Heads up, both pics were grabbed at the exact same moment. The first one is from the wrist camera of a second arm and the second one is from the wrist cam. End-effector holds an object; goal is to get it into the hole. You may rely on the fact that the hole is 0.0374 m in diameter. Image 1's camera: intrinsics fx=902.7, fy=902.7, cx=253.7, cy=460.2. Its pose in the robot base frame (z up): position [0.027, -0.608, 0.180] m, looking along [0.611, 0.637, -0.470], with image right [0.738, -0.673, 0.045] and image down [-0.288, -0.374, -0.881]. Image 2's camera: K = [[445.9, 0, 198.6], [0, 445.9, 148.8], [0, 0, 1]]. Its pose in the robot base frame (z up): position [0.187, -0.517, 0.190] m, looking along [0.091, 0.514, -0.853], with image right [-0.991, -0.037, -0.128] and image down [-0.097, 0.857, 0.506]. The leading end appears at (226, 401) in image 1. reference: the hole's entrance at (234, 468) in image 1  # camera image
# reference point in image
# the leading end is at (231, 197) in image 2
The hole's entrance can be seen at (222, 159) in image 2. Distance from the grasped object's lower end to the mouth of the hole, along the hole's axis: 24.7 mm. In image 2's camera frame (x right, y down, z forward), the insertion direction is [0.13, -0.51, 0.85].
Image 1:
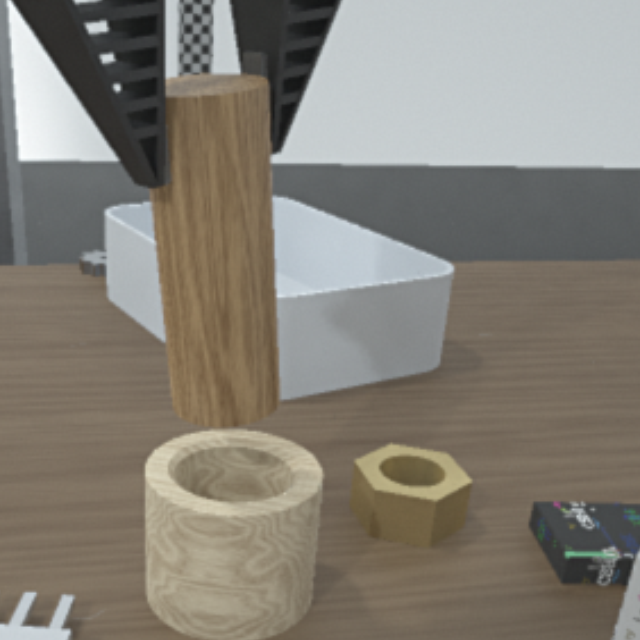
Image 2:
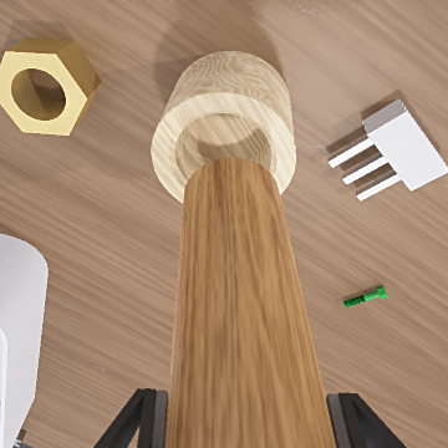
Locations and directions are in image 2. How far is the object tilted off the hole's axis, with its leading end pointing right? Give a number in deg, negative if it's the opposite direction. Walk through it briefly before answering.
Leading end at (231, 197)
50 mm back along its center line: (240, 328)
If it were straight, that would be at (217, 324)
The difference has a component of 23.9 px right
At about 4.26 px/mm, that's 23.9 / 4.26 = 5.6 mm
Its rear end leans asin(5.6 / 50) = 6° that way, so its leading end points left
Answer: -6
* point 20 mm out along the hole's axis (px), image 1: (236, 409)
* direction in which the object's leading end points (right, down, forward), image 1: [0.05, 0.85, 0.52]
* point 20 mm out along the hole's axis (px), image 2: (217, 190)
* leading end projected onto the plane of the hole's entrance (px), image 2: (235, 158)
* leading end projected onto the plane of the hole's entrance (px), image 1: (224, 474)
